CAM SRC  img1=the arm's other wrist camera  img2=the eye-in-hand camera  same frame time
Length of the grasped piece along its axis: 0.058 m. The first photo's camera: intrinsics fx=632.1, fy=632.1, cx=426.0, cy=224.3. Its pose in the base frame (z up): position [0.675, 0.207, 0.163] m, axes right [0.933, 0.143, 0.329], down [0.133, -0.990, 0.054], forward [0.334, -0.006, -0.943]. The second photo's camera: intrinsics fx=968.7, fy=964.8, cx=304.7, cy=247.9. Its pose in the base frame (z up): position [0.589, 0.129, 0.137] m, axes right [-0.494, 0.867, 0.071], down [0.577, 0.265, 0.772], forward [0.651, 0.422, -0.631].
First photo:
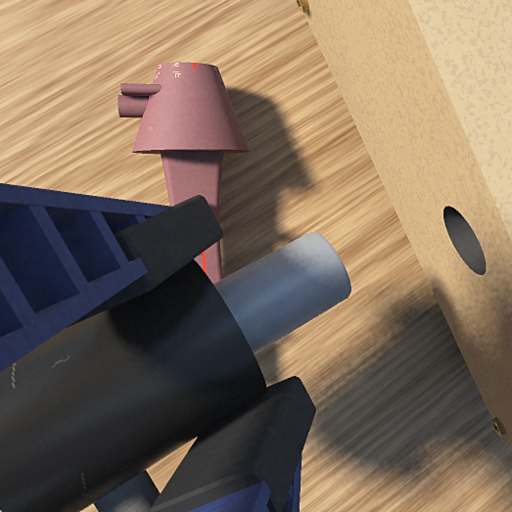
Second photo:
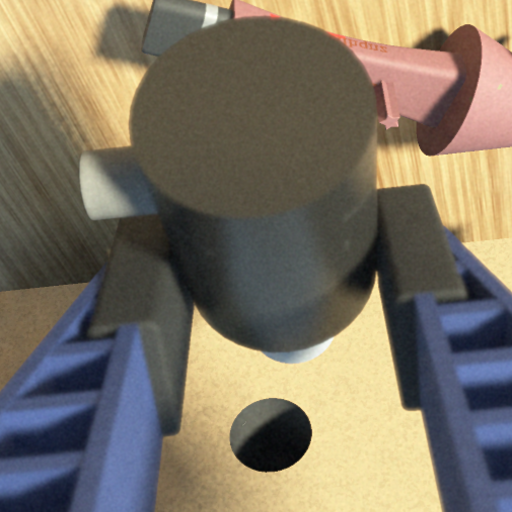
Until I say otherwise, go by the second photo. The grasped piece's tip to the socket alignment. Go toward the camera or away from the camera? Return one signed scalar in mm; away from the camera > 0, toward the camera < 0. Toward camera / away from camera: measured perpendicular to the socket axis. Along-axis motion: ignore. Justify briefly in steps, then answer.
The second photo: tip at [293, 324], socket at [270, 434]
The first photo: tip at [330, 264], socket at [464, 240]
Let g be the gap along the axis, d the offset away from the second photo's camera, and s the offset to the right in the second photo
s ≈ 7.1 mm
In the second photo it looks 16.0 mm out along the axis: 0.48 g + 0.88 d - 0.04 s = 16.0
In the first photo it looks 23.6 mm out along the axis: 0.95 g + 0.31 d - 0.05 s = 23.6
Solving: g = 23.3 mm, d = 5.8 mm
=> -5.8

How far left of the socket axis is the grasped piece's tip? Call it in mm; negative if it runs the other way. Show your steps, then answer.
Tip at [293, 324], socket at [270, 434]
Gap along the axis ≈ 23.3 mm
Pushed straight in, it lands at [305, 398]
Its miss has a component of 40.4 px right
Scale that way ≈ 5.66 px/mm
Offset = 40.4 / 5.66 = 7.1 mm
=> -7.1

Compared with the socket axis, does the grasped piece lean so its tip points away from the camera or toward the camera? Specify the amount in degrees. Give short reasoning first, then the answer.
Tip at [293, 324]
50 mm back along its center line: [259, 149]
If it were straight, that would be at [256, 91]
The difference has a component of 53.1 px toward the camera
At about 5.83 px/mm, that's 53.1 / 5.83 = 9.1 mm
Its rear end leans asin(9.1 / 50) = 10° that way, so its tip points away from the camera
=> 10° away

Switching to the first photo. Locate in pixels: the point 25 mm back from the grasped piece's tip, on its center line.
[204, 335]

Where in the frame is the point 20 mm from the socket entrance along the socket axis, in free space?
[370, 291]

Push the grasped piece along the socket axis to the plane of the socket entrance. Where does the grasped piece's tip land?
[438, 208]
